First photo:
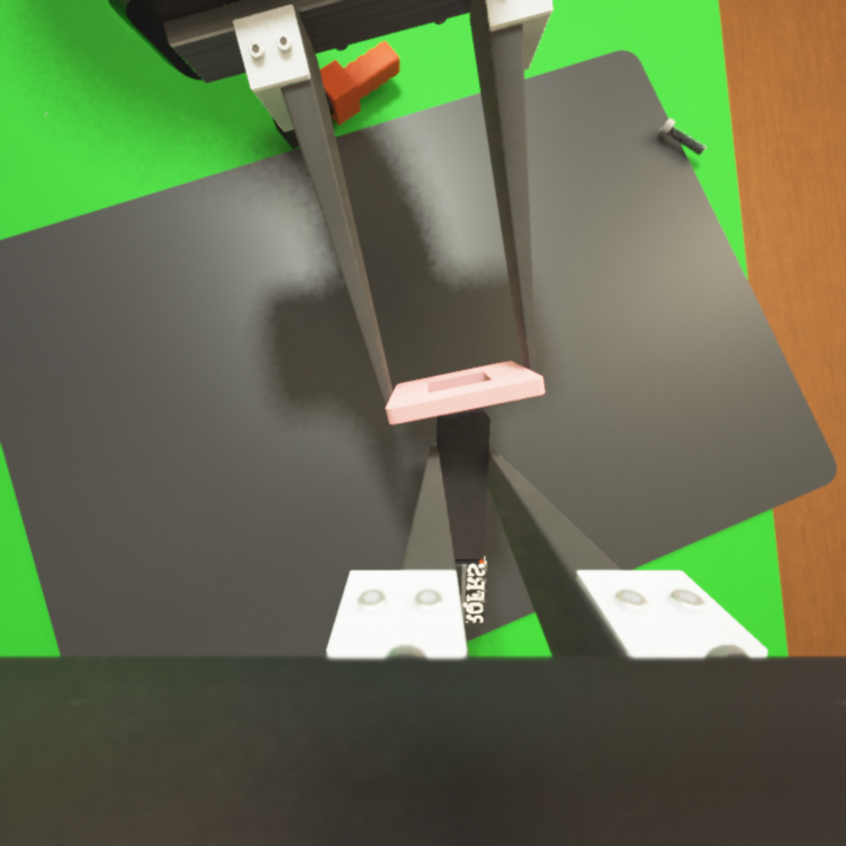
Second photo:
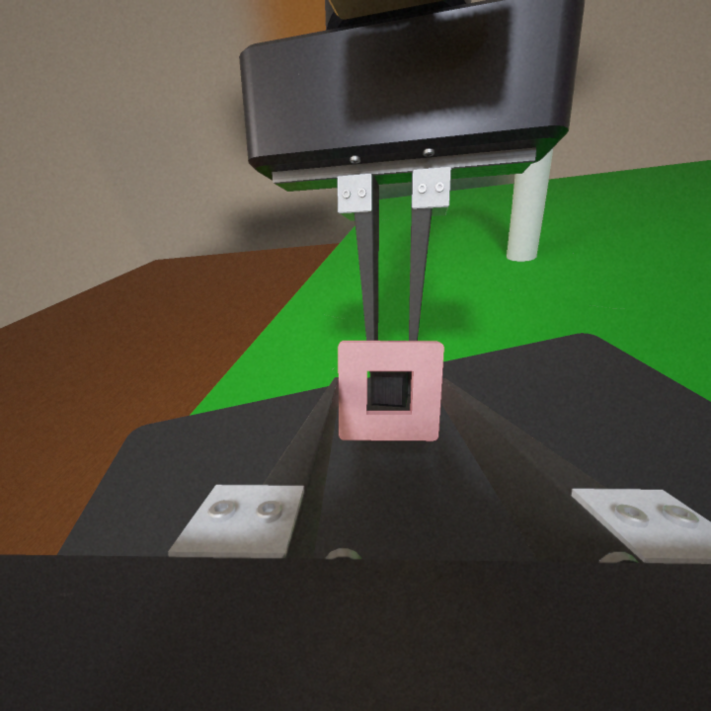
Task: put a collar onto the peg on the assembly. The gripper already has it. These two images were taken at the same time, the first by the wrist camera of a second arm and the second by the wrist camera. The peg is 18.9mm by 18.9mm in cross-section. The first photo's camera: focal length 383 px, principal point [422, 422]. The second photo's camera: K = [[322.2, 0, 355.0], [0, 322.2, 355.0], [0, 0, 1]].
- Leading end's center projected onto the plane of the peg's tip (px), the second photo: [390, 386]
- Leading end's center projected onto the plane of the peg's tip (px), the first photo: [459, 409]
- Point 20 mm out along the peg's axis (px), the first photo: [463, 355]

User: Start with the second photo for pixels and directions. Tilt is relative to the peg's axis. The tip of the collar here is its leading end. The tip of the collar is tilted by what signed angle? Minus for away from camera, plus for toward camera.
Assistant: -4°

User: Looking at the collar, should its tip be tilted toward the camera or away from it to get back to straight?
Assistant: toward
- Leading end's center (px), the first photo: [460, 395]
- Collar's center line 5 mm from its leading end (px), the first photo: [457, 382]
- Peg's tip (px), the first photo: [462, 408]
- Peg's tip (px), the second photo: [387, 390]

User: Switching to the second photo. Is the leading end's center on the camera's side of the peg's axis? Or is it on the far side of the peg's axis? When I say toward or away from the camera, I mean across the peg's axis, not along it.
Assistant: Camera's side

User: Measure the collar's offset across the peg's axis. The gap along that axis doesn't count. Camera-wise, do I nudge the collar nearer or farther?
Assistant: farther
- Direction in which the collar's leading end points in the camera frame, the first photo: [0.20, 0.95, 0.25]
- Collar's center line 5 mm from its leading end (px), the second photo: [389, 392]
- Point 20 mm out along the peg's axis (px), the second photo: [382, 404]

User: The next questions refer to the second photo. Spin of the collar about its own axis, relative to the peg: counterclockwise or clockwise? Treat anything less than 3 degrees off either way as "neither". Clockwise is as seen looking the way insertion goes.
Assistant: neither
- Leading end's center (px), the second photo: [388, 389]
